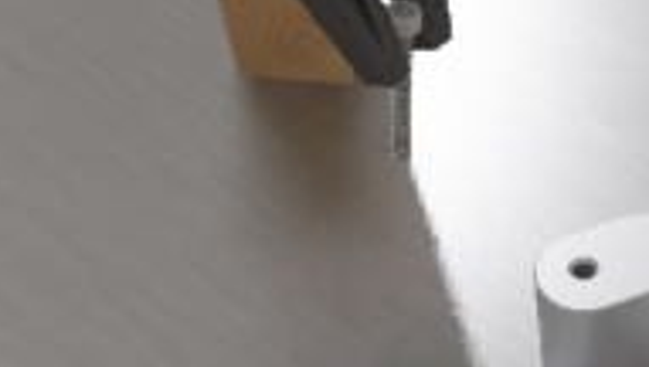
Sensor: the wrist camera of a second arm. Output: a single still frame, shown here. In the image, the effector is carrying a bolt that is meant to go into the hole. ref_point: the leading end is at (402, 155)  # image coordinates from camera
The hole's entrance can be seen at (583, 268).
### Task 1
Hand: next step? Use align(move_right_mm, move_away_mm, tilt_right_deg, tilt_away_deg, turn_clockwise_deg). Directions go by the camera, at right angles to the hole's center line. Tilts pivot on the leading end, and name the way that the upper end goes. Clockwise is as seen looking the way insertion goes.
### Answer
align(30.2, -23.6, -7, -3, 0)
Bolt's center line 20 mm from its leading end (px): (402, 68)
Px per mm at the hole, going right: 5.5
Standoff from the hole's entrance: 8.3 mm
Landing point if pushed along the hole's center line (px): (408, 186)
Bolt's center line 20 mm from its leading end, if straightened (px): (388, 73)
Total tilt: 8 degrees
